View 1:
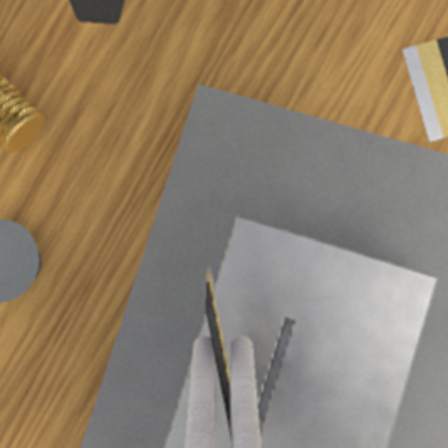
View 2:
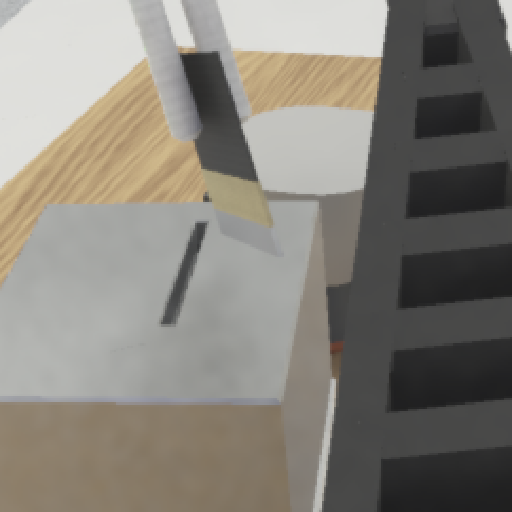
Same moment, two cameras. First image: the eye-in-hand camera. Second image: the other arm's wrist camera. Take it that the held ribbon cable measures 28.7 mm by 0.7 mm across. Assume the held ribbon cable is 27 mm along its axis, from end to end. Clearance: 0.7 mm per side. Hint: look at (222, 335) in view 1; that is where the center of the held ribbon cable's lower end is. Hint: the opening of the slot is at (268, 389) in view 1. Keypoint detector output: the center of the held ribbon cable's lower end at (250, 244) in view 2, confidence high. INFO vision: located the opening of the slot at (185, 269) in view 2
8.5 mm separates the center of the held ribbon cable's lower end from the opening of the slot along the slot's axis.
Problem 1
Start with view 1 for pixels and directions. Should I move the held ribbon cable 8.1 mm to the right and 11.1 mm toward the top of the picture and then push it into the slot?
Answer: Not yet. That move goes the wrong way. Swing the held ribbon cable's rear end 9 degrees to the left and 18 degrees toward the top of the picture, pivoting on its leading end. Twist it 27 degrees clockwise, as seen from its rear end. Shift the held ribbon cable 8.1 mm to the right and 11.1 mm toward the bottom of the picture. Then push it straight in.

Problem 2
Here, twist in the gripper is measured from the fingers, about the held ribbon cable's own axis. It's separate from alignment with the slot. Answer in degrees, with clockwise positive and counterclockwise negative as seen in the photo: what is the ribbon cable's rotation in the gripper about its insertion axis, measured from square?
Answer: -11°

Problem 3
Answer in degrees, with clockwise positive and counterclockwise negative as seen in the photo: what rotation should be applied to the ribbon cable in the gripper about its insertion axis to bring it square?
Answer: +11°

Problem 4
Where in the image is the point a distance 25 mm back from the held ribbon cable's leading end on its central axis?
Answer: (221, 383)

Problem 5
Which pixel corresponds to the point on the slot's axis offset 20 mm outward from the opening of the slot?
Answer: (254, 397)

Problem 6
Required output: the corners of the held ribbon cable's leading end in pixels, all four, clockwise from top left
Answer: (207, 270), (210, 269), (236, 398), (233, 399)

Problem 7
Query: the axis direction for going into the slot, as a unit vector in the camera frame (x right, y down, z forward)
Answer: [0.17, 0.12, 0.98]

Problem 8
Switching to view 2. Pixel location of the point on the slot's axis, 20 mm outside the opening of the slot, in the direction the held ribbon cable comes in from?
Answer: (170, 143)

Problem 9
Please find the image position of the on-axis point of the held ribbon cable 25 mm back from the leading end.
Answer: (194, 68)

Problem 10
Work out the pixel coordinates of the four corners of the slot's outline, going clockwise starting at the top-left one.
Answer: (195, 221), (208, 220), (173, 324), (159, 324)

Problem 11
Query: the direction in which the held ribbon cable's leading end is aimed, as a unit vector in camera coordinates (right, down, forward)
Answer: [0.30, 0.95, 0.11]

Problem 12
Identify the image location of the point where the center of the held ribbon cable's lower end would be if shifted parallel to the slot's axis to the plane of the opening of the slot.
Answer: (255, 298)

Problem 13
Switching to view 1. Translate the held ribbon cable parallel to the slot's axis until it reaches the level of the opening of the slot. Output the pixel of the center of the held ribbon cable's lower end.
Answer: (229, 334)
